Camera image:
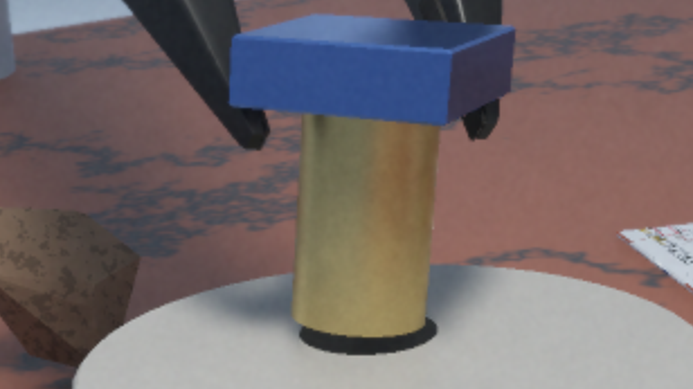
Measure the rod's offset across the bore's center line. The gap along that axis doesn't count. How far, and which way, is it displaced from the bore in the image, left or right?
1.5 mm left
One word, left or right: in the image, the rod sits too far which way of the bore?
left
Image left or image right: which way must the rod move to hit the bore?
Image right
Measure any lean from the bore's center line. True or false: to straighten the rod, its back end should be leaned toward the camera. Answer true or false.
true
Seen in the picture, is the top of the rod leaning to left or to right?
right
